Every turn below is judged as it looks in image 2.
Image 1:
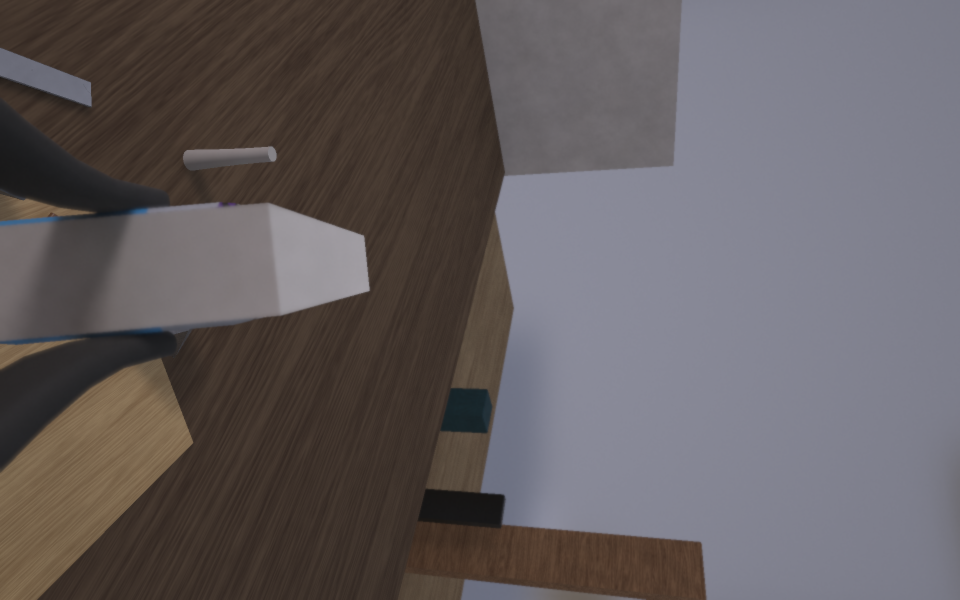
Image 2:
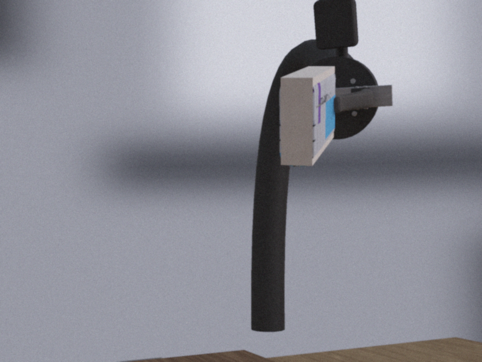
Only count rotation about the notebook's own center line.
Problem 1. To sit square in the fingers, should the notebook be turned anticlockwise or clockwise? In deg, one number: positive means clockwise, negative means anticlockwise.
-4
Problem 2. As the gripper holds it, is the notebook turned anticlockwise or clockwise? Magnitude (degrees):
4° clockwise
